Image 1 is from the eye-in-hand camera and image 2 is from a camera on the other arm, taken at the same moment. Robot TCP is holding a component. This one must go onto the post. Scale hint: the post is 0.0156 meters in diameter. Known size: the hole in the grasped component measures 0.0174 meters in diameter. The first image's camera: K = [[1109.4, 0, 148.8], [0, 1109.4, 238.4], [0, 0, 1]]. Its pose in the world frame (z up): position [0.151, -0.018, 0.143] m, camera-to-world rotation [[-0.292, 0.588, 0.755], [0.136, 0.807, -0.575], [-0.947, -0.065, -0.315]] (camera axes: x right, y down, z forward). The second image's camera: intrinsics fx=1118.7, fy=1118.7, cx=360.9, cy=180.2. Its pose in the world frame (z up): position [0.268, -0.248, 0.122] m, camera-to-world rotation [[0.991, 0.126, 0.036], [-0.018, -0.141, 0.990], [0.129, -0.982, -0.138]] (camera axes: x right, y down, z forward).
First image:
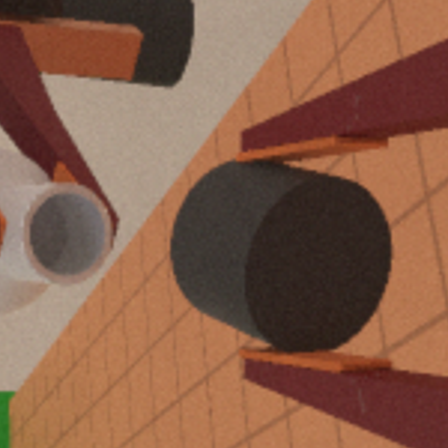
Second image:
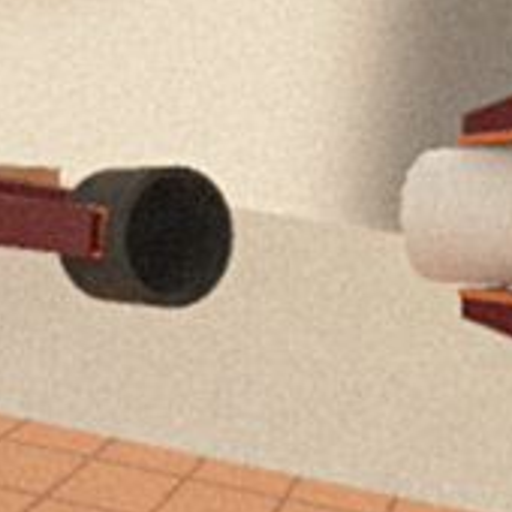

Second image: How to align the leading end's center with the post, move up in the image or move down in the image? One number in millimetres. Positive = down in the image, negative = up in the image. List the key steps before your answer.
Leading end at (178,236), post at (434,216)
Gap along the axis ≈ 41.8 mm
Pushed straight on, it lands at (435,242)
Its miss has a component of 26.7 px down in the image
Scale that way ≈ 8.47 px/mm
Offset = 26.7 / 8.47 = 3.2 mm
So: -3.2

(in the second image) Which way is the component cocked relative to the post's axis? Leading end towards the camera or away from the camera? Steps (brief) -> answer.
Leading end at (178,236)
10 mm back along its center line: (138,235)
If it were straight, that would be at (128,235)
The difference has a component of 9.0 px away from the camera
At about 5.09 px/mm, that's 9.0 / 5.09 = 1.8 mm
Its rear end leans asin(1.8 / 10) = 10° that way, so its leading end points towards the camera
So: towards

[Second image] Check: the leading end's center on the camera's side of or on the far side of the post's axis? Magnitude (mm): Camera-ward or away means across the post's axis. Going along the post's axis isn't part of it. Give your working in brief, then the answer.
The second image: leading end at (178,236), post at (434,216)
The first image: leading end at (240,239), post at (68,234)
Let g be the gap along the axis, d the offset away from the second image's camera, and s the offset downward in the second image
s ≈ 3.2 mm
In the second image it looks 35.7 mm out along the axis: 0.86 g - 0.52 d + 0.01 s = 35.7
In the first image it looks 0.0 mm across the axis (down is positive): 1.0 d - 0.04 s = 0.0
Solving: g = 41.6 mm, d = 0.1 mm
So: 0.1 mm to the far side
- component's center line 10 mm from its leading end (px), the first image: (289,256)
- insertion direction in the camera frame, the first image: [-0.50, -0.02, 0.87]
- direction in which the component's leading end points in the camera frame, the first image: [-0.49, -0.19, 0.85]
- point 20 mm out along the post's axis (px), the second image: (301,215)
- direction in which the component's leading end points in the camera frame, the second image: [0.71, -0.02, -0.71]
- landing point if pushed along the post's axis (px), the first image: (86,234)
